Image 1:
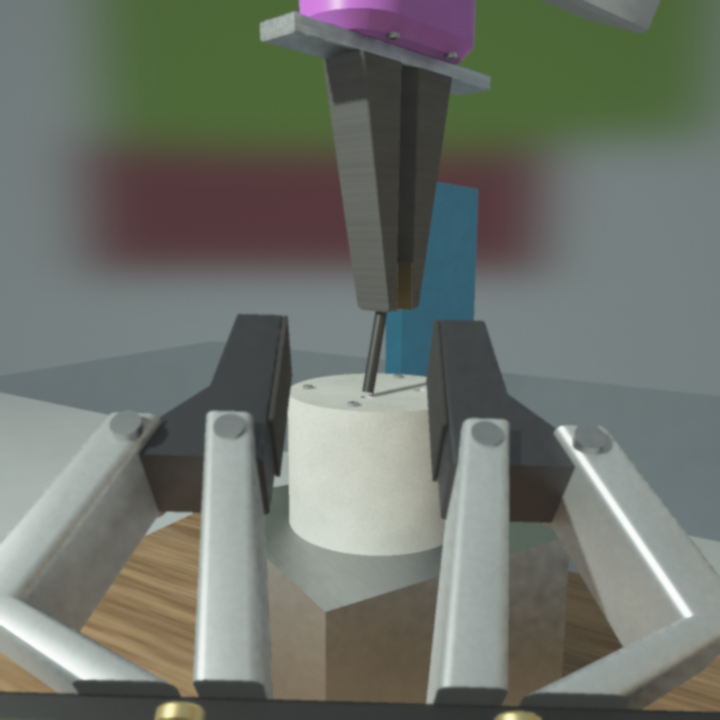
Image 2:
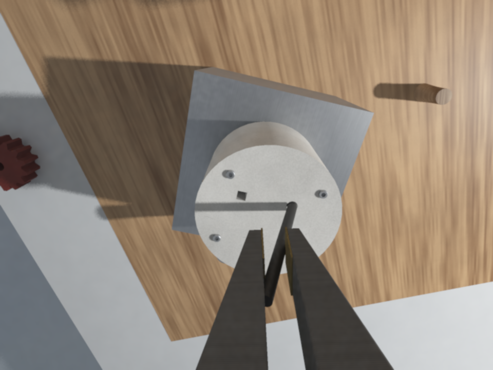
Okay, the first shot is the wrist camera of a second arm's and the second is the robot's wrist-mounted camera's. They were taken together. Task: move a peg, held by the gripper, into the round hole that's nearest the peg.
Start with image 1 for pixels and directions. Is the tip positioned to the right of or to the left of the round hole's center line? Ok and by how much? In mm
0.1 mm right

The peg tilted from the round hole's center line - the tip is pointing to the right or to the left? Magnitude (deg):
9 deg left

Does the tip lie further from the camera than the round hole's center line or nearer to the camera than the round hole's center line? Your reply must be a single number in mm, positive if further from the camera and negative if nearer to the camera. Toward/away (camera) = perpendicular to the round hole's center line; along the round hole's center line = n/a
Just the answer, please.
0.1

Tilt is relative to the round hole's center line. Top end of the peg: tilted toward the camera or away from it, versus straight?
Away

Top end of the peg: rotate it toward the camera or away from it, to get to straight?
Toward

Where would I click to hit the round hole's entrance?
(367, 396)

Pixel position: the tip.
(367, 392)

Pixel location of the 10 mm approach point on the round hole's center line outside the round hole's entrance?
(367, 371)

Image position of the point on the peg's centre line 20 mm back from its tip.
(376, 342)

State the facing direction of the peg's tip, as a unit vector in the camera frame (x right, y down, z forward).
[-0.17, 0.99, -0.03]

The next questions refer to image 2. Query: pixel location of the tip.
(292, 208)

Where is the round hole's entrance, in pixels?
(291, 206)

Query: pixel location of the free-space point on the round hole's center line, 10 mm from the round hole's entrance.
(294, 216)

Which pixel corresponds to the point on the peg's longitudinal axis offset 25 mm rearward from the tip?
(283, 236)

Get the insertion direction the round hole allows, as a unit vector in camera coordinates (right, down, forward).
[0.02, -0.39, 0.92]

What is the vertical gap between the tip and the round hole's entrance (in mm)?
1.7

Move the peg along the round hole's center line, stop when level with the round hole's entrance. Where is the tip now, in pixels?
(291, 206)

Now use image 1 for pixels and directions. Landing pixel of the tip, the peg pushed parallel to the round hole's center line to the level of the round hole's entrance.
(367, 396)
